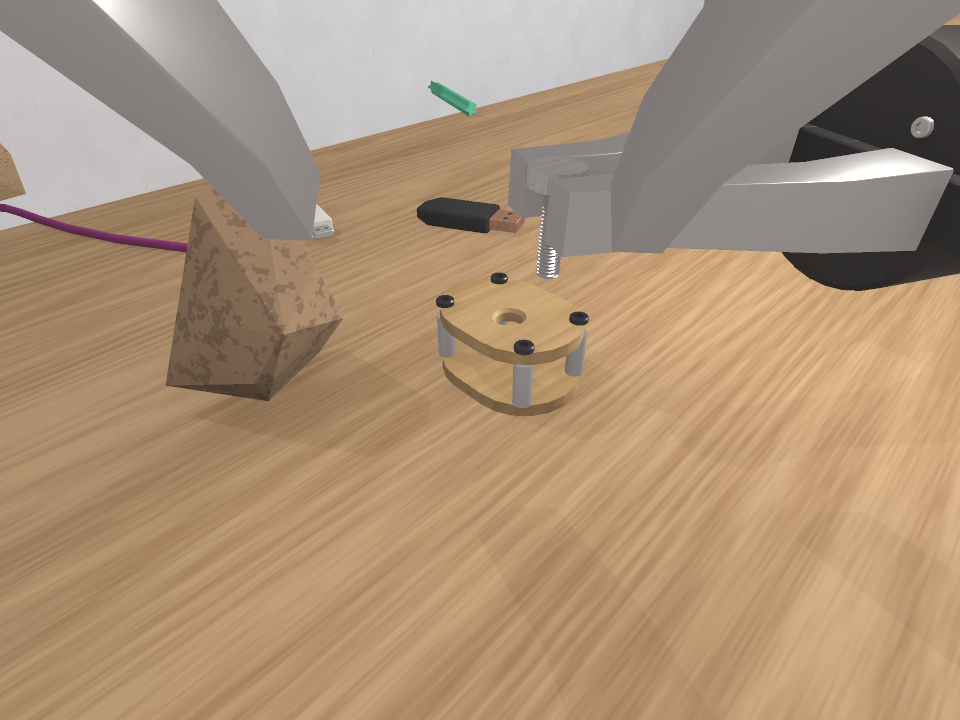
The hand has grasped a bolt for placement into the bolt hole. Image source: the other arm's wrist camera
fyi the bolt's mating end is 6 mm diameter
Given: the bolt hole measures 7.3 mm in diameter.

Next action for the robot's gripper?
Tilt the bolt's top 2 degrees to the left, pivoting on its bottom. Shift the bolt 9.4 mm to the left and 4.0 mm nearer to the camera. Then guide it straight in.

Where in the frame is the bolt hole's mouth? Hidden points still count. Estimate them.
[509, 316]

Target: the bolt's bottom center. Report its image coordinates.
[547, 274]

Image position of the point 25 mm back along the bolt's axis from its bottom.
[557, 178]

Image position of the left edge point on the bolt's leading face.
[536, 273]

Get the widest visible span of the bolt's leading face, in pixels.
22 px

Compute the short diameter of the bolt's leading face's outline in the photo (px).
10 px

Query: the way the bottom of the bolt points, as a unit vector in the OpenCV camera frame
[-0.03, 0.82, 0.58]

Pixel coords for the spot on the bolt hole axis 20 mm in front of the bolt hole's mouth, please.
[511, 246]

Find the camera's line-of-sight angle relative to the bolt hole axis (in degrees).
59 degrees

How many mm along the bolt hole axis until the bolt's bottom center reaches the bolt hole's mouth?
10.7 mm

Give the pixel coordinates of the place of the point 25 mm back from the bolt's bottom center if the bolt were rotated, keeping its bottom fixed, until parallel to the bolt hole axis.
[553, 178]

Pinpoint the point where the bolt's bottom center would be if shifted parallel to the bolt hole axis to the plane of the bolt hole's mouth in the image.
[545, 310]

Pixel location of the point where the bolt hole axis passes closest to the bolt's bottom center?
[510, 280]
